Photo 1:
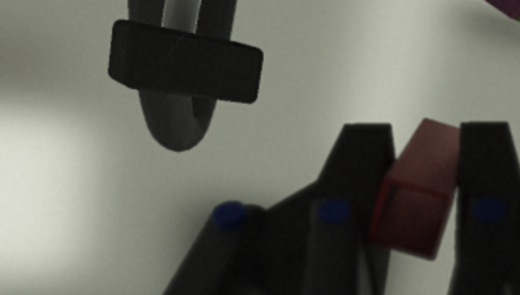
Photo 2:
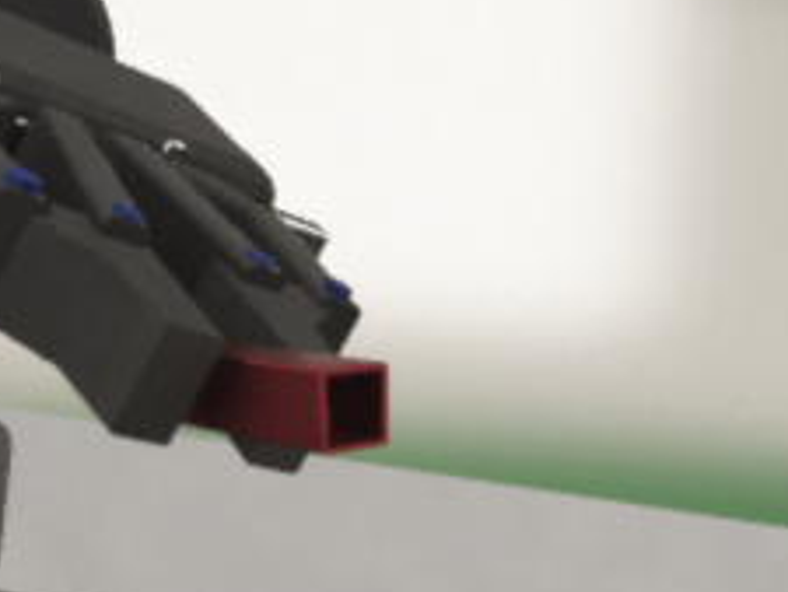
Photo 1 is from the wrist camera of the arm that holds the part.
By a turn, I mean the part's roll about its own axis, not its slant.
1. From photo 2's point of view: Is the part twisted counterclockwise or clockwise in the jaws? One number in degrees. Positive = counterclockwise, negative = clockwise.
18

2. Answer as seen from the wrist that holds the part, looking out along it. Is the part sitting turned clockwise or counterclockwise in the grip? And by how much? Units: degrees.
18° clockwise

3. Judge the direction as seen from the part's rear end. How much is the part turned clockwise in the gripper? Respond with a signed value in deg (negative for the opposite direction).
18

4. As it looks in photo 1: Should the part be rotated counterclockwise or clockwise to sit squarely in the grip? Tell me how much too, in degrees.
18° counterclockwise
